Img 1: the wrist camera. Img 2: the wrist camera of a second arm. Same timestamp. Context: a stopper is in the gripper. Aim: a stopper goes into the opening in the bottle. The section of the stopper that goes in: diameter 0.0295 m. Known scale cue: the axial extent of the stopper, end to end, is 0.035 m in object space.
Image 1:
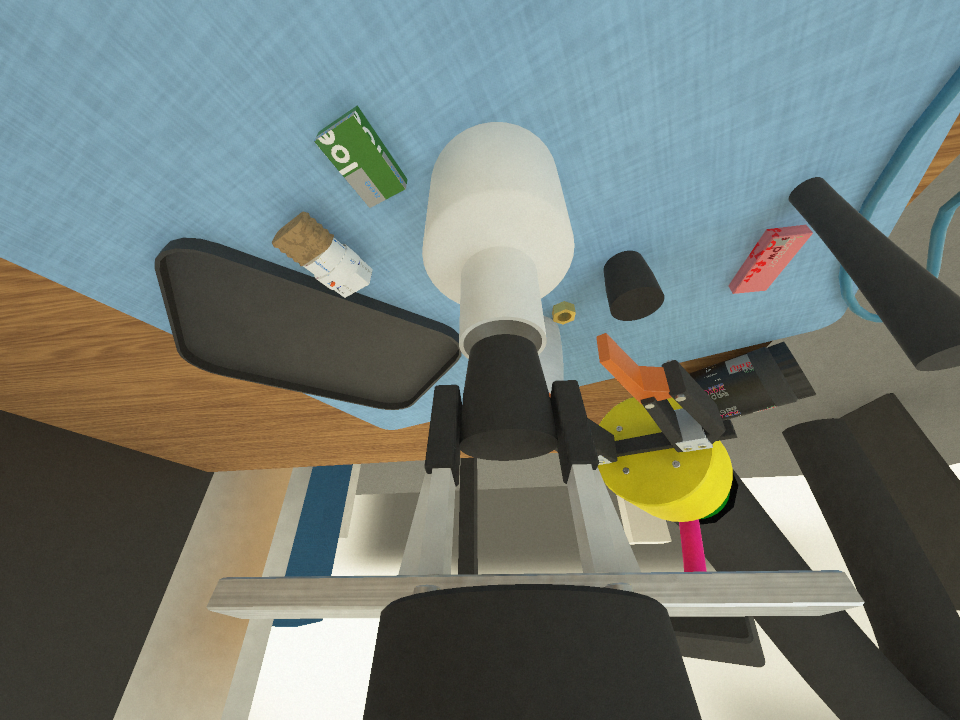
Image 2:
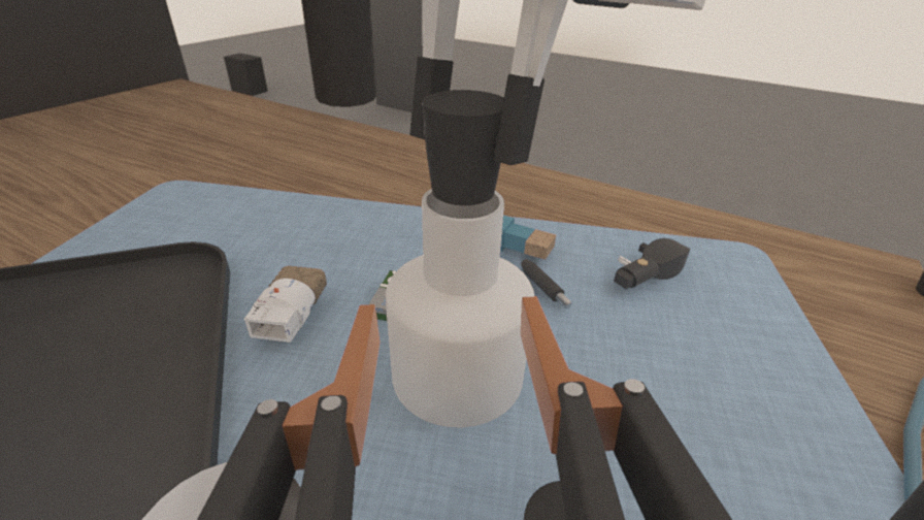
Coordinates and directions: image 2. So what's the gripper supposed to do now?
It's lined up and straight, so slide it straight in.
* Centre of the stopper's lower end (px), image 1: (503, 354)
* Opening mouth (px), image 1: (502, 344)
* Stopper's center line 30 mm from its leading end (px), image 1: (507, 431)
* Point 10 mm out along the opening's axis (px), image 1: (503, 367)
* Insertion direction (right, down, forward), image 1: [-0.01, -0.84, 0.54]
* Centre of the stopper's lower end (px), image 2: (463, 190)
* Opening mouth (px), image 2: (463, 200)
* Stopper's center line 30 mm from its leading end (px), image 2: (465, 116)
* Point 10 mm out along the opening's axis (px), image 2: (463, 177)
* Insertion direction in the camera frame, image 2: [-0.03, 0.82, 0.57]
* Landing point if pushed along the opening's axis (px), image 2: (463, 200)
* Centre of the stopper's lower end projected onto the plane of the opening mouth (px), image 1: (502, 344)
